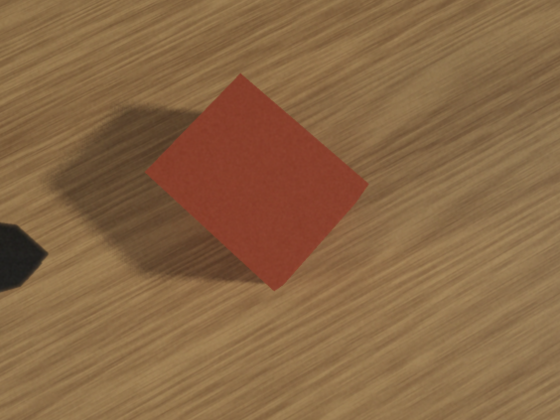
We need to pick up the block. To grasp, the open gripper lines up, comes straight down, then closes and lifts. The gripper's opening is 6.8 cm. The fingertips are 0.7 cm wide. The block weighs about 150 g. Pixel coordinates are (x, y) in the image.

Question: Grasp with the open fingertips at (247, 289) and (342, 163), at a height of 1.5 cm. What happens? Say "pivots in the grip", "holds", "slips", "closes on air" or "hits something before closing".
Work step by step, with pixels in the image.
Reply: Way in: clear.
The fingers overlap it by 3.6 cm from their tips.
Width at the pads: 5.0 cm
Once gripped, the pads press on it about 5° from head-on.
Weight: about 150 g
Center of mass: (264, 189), 1.9 cm horizontally from the middle of where it's gripped
The pads can hold that.
Answer: holds
